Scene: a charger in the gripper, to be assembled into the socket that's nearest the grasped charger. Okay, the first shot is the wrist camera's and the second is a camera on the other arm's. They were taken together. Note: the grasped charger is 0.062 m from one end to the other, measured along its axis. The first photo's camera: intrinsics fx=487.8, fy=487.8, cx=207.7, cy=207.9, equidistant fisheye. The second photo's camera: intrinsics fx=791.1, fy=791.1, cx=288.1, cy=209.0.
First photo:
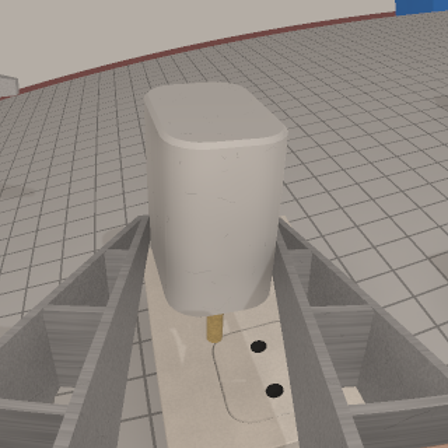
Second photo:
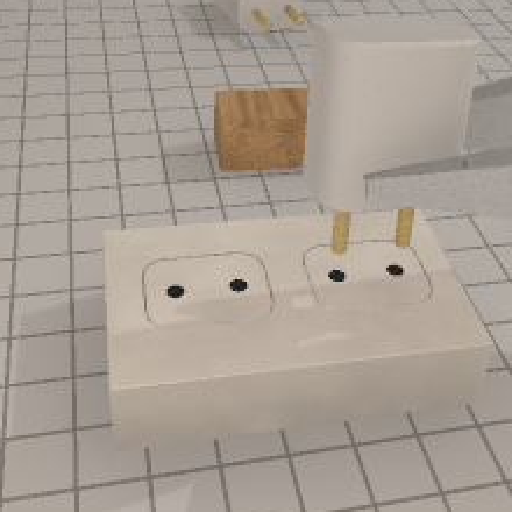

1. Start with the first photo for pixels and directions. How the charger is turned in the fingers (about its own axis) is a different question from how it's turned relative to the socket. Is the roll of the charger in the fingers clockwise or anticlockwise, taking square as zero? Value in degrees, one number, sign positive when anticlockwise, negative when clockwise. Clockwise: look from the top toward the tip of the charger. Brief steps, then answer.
Across its tip, its midline runs from (198, 316) to (212, 313)
Square in the fingers, that would run from (198, 315) to (212, 315)
So it's rolled about 15° anticlockwise
Answer: 15
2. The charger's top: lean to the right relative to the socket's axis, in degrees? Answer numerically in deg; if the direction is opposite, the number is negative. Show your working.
Tip at (205, 315)
50 mm back along its center line: (209, 155)
If it were straight, that would be at (168, 158)
The difference has a component of 40.9 px to the right
At about 4.37 px/mm, that's 40.9 / 4.37 = 9.4 mm
Its top leans asin(9.4 / 50) = 11° that way, so its tip points to the left
Answer: 11
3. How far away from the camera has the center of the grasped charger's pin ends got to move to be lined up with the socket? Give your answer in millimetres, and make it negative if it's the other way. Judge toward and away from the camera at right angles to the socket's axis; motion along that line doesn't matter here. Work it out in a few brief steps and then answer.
The first photo: tip at (205, 315), socket at (266, 367)
The second photo: tip at (370, 248), socket at (366, 273)
Let g be the gap along the axis, d the offset away from the first photo's camera, and s the offset to the right in the first photo
s ≈ -14.7 mm
In the first photo it looks 17.3 mm out along the axis: 0.63 g + 0.77 d + 0.06 s = 17.3
In the second photo it looks 7.0 mm out along the axis: 0.75 g - 0.2 d + 0.63 s = 7.0
Solving: g = 23.0 mm, d = 4.8 mm
Answer: -4.8
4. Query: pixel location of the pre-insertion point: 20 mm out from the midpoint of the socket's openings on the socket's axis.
(260, 323)
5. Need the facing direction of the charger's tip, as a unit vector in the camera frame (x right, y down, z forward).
[-0.02, 0.85, 0.52]
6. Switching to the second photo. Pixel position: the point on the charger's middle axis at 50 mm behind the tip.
(391, 75)
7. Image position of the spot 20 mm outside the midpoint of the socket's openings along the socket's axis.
(374, 223)
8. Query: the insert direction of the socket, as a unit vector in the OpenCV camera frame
[-0.07, 0.79, 0.61]
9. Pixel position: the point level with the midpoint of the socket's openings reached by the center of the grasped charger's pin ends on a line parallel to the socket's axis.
(360, 307)
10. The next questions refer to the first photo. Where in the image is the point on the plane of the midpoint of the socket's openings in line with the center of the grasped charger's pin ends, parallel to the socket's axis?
(217, 365)
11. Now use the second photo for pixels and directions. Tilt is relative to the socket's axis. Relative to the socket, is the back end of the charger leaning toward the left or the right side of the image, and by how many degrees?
Toward the left side, 2 degrees
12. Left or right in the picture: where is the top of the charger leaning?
Left
